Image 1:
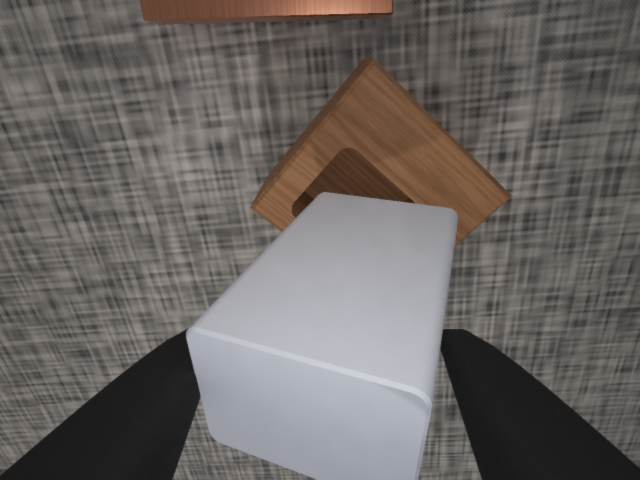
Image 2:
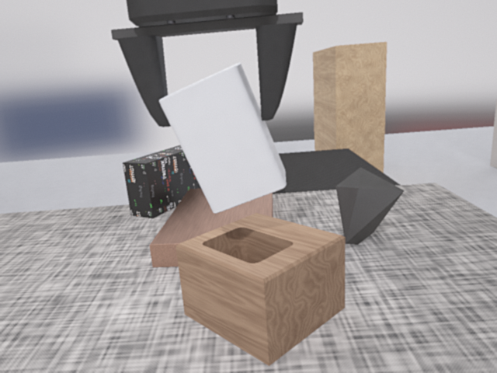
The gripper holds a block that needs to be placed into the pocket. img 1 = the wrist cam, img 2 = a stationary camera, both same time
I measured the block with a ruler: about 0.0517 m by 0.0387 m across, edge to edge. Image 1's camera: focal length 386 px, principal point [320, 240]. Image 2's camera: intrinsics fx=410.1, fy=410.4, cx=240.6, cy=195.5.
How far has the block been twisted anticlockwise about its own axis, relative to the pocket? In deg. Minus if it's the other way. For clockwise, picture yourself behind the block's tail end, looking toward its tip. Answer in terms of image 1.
41
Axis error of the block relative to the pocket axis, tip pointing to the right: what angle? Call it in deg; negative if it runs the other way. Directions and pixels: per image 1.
19
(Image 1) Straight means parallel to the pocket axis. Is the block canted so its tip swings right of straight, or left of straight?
Right
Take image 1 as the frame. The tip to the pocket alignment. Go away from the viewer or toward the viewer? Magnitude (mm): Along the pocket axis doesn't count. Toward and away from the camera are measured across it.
1.2 mm away
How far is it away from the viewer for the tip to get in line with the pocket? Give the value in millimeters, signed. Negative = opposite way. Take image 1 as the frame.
1.2
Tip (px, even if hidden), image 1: [380, 245]
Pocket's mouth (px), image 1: [360, 215]
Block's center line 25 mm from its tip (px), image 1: [364, 281]
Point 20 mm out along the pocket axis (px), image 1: [363, 232]
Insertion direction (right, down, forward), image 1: [0.03, -0.43, 0.90]
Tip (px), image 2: [250, 191]
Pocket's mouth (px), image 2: [246, 243]
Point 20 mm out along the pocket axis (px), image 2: [244, 216]
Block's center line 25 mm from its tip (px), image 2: [236, 158]
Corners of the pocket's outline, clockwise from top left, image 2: [198, 243], [241, 226], [296, 243], [253, 265]
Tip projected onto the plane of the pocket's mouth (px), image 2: [254, 241]
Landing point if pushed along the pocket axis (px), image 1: [371, 210]
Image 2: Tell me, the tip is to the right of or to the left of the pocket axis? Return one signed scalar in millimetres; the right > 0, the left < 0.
5.4
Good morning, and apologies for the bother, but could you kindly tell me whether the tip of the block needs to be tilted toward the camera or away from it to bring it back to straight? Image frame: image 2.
Toward
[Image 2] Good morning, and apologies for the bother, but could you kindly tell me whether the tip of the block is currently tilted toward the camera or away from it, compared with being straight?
Away
